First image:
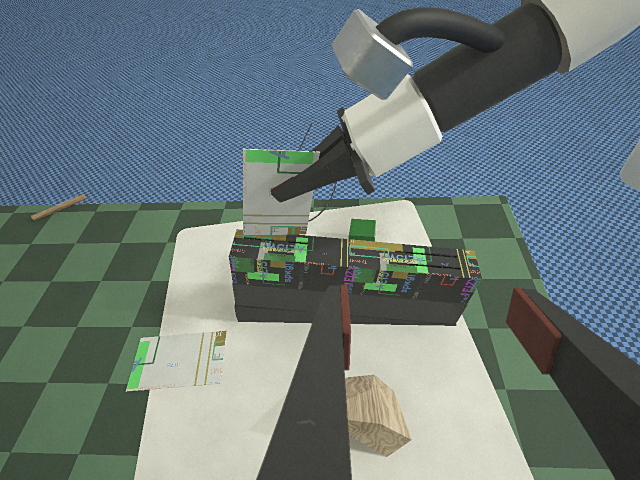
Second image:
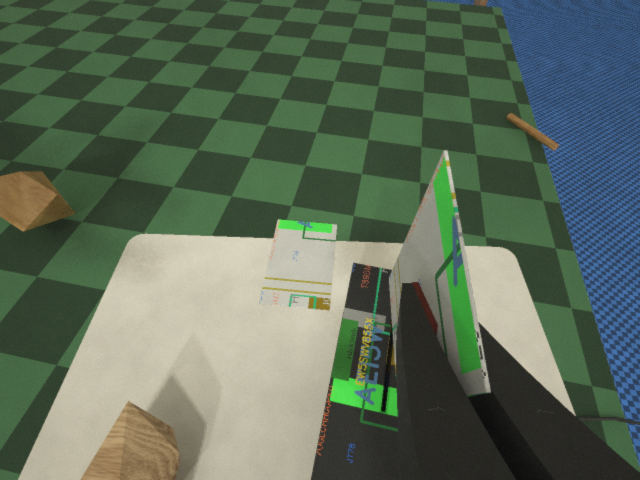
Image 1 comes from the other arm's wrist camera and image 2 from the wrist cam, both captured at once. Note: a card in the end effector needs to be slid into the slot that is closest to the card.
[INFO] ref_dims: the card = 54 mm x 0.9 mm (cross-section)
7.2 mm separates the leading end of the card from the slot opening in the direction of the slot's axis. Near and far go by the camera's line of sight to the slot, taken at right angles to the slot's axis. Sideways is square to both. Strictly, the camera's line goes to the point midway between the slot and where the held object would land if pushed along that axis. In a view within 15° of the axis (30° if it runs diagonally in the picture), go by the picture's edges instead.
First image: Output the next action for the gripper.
Tilt the card's back end 4° left, pivoting on its leading end. Turn it 11° clockwise, as seen from its back end. Then push it straight in.
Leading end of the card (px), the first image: [274, 234]
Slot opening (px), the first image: [275, 240]
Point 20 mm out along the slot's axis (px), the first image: [275, 224]
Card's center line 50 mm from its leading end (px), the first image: [278, 189]
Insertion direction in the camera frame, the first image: [-0.07, 0.68, 0.73]
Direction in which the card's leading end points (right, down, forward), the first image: [-0.14, 0.68, 0.72]
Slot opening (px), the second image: [391, 343]
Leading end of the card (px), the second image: [394, 338]
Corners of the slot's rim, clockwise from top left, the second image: [395, 287], [399, 288], [385, 410], [381, 409]
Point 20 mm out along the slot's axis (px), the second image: [399, 329]
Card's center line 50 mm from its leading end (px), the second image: [422, 302]
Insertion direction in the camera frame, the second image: [0.01, 0.52, 0.86]
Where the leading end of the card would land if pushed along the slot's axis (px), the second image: [391, 343]
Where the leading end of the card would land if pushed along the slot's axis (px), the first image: [275, 240]

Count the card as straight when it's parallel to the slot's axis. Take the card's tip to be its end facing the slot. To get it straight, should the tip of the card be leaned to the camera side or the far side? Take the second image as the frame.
Lean it 4° to the camera side.

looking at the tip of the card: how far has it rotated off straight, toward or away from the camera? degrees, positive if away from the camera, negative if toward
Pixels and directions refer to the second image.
+4°
